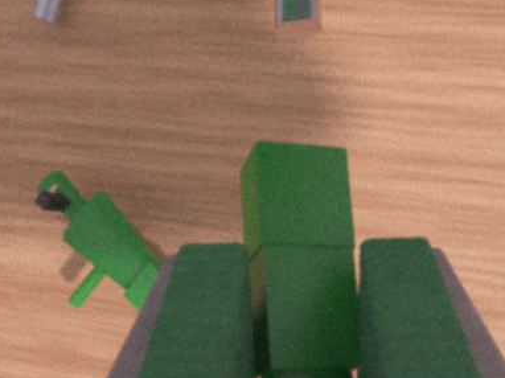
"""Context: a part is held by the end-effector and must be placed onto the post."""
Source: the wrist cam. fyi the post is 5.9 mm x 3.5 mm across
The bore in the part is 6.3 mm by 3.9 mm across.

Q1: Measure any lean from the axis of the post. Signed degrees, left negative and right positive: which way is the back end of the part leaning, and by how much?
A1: +2°
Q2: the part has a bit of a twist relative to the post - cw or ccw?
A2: cw
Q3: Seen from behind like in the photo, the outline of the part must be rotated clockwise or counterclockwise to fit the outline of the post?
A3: counterclockwise
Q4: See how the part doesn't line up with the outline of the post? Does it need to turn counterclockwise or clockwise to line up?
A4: counterclockwise
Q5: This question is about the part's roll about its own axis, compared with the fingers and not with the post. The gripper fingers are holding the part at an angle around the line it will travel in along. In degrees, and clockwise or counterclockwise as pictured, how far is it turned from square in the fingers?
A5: 18 degrees, clockwise
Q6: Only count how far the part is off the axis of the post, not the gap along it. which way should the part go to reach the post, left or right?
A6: right
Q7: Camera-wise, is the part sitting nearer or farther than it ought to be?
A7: farther
